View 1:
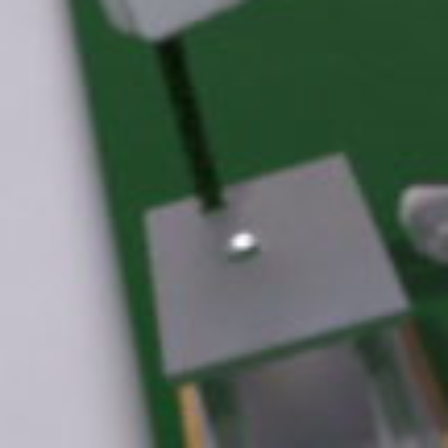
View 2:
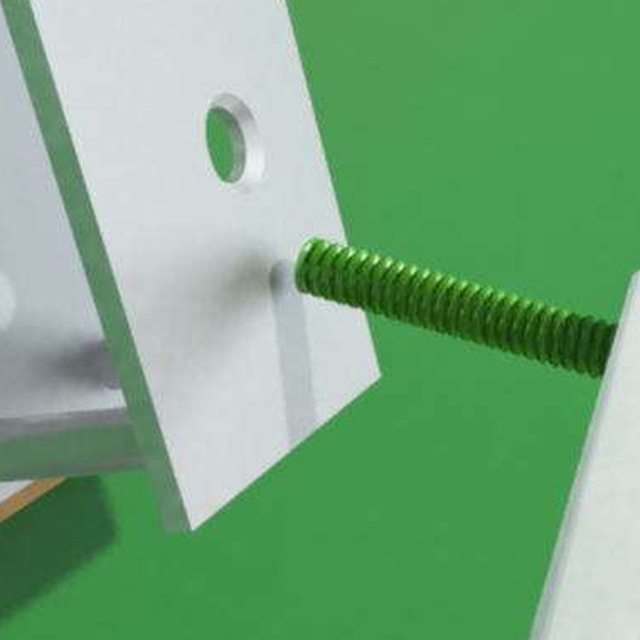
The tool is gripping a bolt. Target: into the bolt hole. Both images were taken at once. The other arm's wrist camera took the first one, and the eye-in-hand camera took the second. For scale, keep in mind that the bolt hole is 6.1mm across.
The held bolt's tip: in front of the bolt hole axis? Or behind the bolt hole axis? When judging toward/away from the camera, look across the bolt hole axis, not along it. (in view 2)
behind
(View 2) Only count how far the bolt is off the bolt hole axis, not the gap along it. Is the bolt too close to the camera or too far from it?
Too far
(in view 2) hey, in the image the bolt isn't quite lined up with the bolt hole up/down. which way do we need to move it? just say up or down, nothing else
up
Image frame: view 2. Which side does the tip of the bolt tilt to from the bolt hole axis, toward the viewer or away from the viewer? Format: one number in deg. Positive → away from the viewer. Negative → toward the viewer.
-3
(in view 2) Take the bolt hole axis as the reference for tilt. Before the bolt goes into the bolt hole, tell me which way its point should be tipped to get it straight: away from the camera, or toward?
Away
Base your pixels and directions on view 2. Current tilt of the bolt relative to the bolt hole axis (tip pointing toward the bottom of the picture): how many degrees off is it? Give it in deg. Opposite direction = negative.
-22
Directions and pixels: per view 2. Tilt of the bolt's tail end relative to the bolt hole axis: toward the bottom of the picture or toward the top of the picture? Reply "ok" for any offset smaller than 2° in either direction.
down
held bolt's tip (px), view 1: (214, 213)
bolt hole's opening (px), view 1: (240, 248)
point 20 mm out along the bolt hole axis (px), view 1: (202, 125)
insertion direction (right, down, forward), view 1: [0.32, 0.86, 0.39]
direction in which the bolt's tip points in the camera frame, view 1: [0.27, 0.96, 0.03]
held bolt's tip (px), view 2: (307, 264)
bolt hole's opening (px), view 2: (235, 143)
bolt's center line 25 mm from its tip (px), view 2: (592, 347)
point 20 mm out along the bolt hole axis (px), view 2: (468, 110)
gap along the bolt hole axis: 2 mm
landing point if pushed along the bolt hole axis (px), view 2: (285, 267)
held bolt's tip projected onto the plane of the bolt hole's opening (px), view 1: (218, 225)
